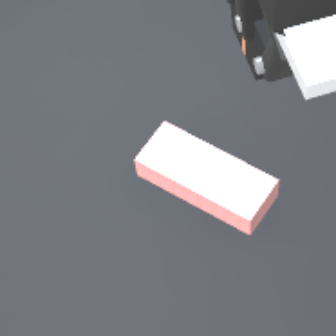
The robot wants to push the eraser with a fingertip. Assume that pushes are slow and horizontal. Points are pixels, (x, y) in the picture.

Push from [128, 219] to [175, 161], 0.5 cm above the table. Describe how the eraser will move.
It slides, and turns clockwise by about 40° (seen from above).
